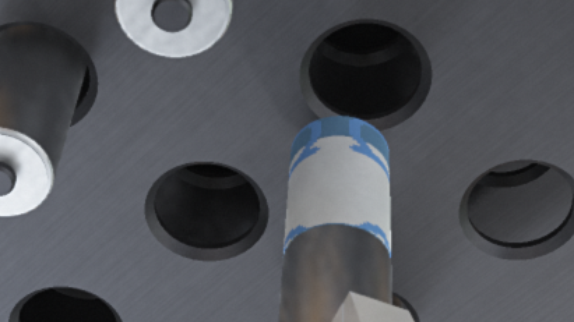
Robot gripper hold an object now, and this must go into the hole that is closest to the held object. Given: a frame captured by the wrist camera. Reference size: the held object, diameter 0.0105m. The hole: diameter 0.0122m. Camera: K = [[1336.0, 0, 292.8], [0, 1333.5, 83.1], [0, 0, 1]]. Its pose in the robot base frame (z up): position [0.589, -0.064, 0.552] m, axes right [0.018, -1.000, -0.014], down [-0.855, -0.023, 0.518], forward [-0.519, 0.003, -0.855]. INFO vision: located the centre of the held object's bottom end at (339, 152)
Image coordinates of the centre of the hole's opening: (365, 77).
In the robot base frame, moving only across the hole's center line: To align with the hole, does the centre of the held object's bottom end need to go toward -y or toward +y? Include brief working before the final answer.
Move to the right ≈ 3.1 mm, along [0.08, -1.00, 0.00]
Move away from the viewer ≈ -6.8 mm, along [-1.00, -0.08, 0.00]
y: 3.1 × -1.0 + -6.8 × -0.08 = -2.6 mm
So: -y

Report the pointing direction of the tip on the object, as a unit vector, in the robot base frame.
[0.09, -0.03, -1.00]

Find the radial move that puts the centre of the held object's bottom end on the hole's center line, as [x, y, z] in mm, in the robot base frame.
[7.0, -2.6, 0.0]

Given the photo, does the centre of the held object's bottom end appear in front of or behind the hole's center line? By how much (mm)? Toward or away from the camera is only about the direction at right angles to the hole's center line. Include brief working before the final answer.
Tip at (339, 152), hole at (365, 77)
Gap along the axis ≈ 4.1 mm
Pushed straight in, it lands at (339, 131)
Its miss has a component of 52.8 px away from the viewer
Scale that way ≈ 7.81 px/mm
Offset = 52.8 / 7.81 = 6.8 mm
So: Behind, 6.8 mm

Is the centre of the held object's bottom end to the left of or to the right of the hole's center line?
Left

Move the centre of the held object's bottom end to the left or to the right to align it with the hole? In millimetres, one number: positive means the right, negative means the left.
3.1

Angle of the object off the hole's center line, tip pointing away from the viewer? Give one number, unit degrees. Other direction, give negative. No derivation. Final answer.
-5

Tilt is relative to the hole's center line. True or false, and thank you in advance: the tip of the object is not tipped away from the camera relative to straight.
True

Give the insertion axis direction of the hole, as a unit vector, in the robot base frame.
[0.00, 0.00, -1.00]

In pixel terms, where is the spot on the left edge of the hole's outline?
(308, 79)

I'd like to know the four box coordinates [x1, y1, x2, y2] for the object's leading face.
[292, 115, 386, 188]

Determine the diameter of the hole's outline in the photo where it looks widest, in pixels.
114 px

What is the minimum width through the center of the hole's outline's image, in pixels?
97 px

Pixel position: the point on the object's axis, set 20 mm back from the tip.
(336, 285)

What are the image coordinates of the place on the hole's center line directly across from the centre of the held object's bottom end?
(366, 97)

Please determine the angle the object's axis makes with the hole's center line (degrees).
5°

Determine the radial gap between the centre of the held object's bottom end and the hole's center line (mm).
7.4 mm
